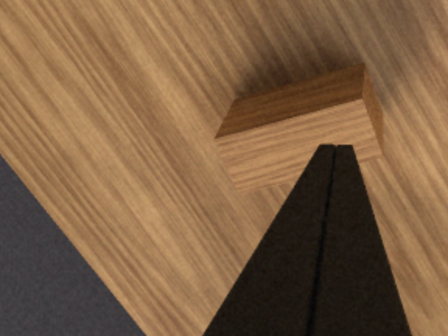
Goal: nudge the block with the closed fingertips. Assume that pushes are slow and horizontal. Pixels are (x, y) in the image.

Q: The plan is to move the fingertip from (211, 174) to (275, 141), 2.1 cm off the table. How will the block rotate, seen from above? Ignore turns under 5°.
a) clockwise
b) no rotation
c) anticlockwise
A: b
